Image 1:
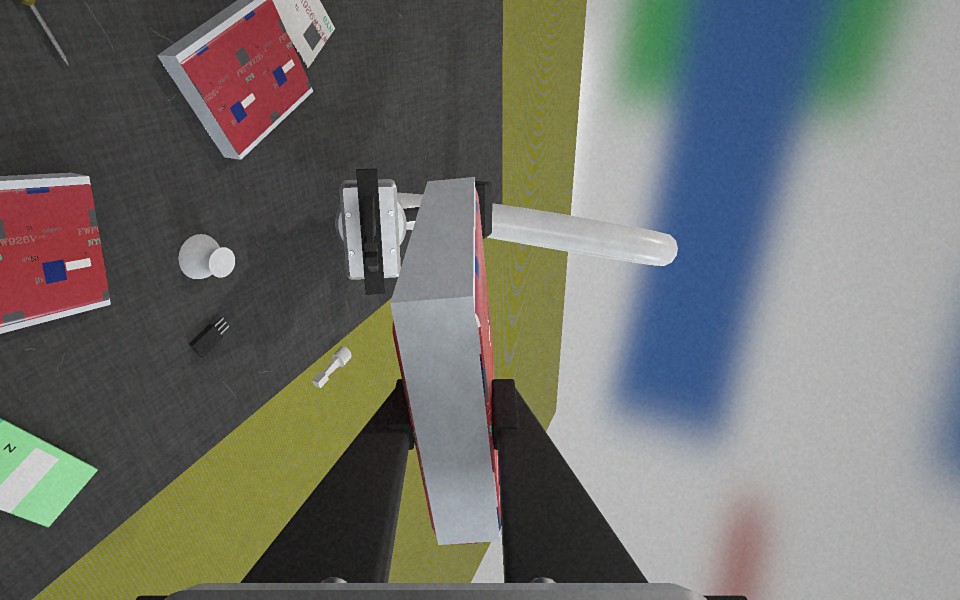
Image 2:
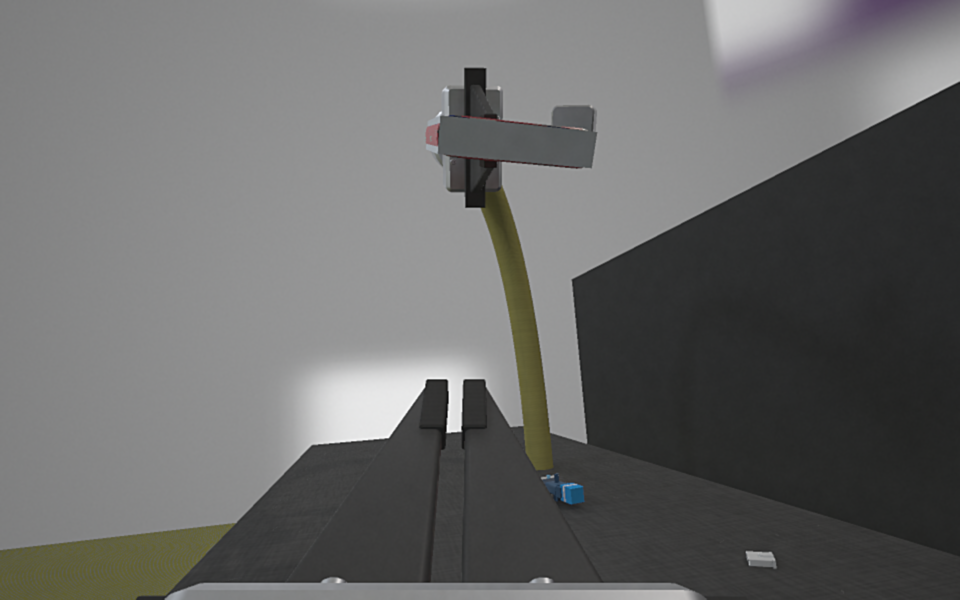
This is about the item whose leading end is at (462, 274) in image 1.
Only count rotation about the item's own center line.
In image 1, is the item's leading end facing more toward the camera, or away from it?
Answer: Away
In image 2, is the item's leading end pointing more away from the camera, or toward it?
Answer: Toward
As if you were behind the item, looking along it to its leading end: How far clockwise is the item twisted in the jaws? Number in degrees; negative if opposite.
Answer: -5
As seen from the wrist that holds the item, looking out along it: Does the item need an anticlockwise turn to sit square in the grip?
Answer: No
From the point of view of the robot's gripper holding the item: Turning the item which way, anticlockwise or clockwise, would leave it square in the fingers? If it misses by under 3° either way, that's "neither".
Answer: Clockwise
